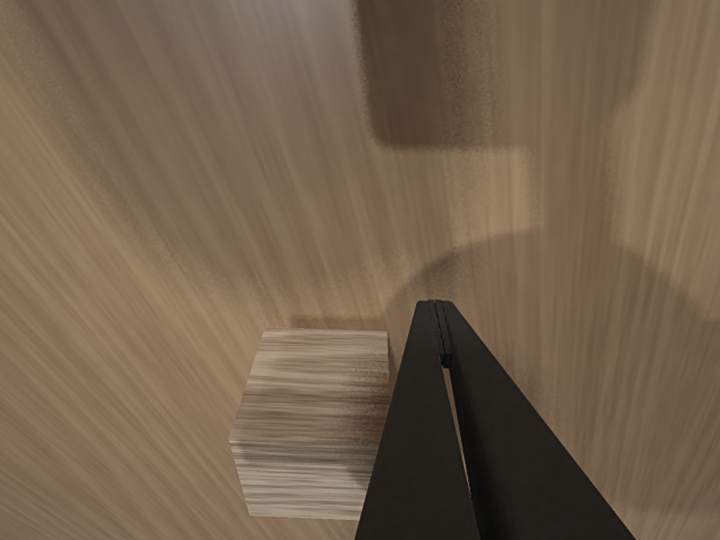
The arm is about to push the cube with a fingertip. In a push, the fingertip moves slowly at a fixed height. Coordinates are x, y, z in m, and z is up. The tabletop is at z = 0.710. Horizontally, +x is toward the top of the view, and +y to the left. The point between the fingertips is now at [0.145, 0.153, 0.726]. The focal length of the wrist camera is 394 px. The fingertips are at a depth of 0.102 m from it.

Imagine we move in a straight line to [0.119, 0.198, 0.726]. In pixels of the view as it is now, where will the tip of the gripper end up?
[272, 370]

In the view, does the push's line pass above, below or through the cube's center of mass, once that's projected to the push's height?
Above it

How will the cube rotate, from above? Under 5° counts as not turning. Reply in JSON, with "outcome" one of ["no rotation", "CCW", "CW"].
{"outcome": "CCW"}
